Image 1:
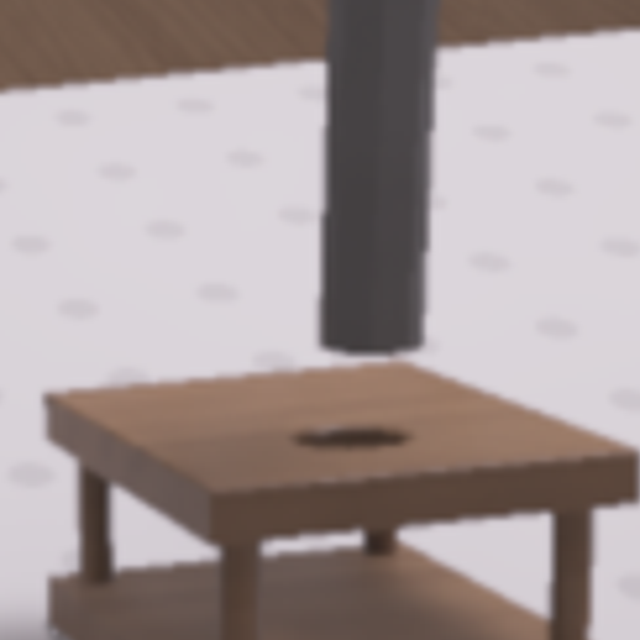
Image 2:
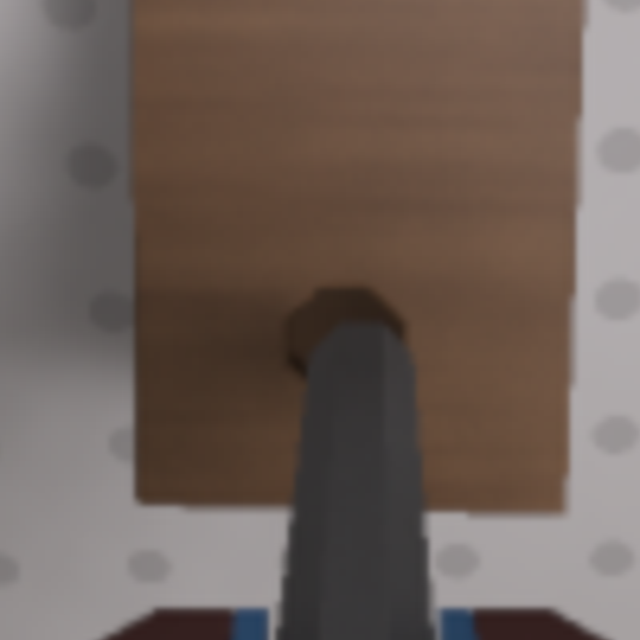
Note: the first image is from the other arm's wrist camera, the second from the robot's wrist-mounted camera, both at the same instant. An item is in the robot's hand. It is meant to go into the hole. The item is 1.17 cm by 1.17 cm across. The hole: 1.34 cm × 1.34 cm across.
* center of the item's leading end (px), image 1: (370, 348)
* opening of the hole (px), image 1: (351, 436)
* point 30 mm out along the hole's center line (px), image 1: (354, 187)
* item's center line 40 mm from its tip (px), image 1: (383, 5)
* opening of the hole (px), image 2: (345, 344)
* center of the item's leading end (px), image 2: (361, 372)
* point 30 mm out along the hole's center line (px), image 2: (334, 426)
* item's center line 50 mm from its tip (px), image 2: (357, 546)
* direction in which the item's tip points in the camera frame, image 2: [0.01, -0.19, 0.98]
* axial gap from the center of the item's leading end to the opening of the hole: 10.6 mm
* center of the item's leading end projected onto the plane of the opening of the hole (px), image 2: (364, 346)
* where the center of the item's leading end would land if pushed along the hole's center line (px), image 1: (369, 435)
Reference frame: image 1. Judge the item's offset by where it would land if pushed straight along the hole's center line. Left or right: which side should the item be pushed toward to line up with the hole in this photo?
left
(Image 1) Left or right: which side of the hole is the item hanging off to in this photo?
right
